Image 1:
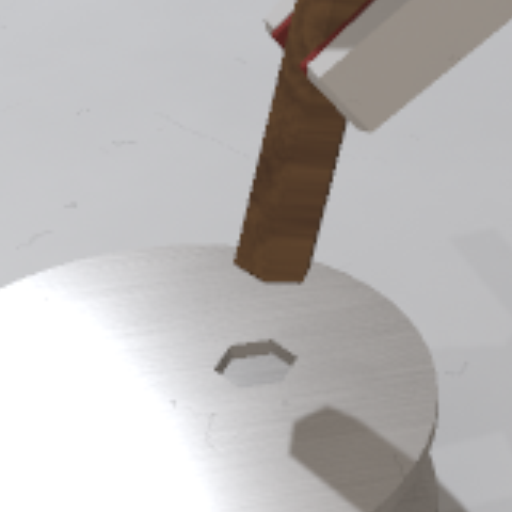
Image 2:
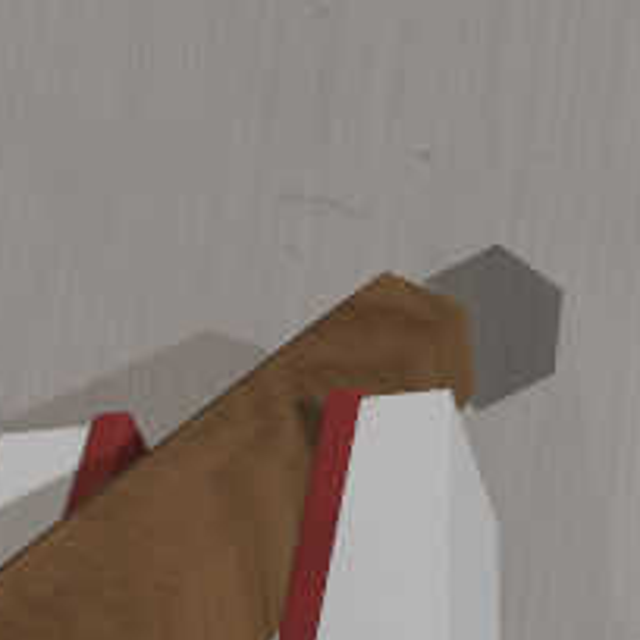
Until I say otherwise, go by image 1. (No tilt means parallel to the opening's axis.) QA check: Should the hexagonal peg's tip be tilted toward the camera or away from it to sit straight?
The tip should be tilted 7° away from the camera.
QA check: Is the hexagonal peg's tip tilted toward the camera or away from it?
The tip is tilted 7° toward the camera.
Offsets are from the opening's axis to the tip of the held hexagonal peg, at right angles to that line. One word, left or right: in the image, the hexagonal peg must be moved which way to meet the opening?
left
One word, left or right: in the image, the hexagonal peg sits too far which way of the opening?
right
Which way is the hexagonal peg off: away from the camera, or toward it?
toward
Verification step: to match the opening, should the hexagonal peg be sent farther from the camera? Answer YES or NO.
YES
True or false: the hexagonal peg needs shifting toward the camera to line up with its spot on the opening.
False
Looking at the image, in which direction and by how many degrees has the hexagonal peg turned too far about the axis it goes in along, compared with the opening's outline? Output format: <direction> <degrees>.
counterclockwise 9
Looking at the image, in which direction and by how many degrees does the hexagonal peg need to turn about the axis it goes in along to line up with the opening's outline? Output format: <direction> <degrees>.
clockwise 9
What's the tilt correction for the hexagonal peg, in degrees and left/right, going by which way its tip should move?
16° right
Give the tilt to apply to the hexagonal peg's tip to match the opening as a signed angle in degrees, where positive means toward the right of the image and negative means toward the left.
+16°
